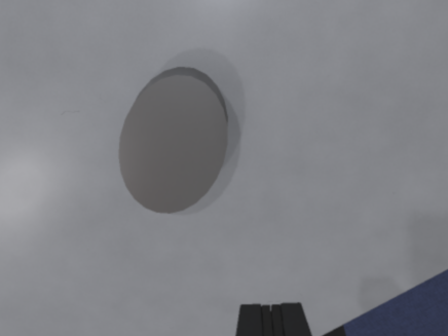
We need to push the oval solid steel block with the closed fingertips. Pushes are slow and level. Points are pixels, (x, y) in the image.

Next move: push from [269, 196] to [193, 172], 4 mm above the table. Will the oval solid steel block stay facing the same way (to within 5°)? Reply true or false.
false
